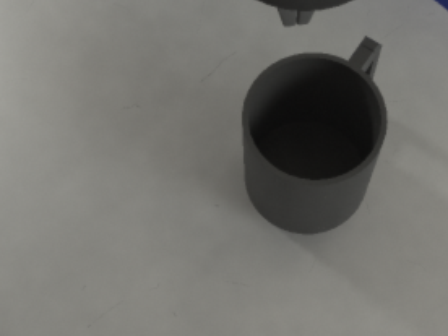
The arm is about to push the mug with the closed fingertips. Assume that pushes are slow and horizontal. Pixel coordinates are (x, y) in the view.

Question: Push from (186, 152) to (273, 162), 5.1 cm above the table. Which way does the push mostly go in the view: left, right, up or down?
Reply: right

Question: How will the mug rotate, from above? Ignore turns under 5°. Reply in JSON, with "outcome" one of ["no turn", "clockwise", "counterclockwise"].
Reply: {"outcome": "counterclockwise"}
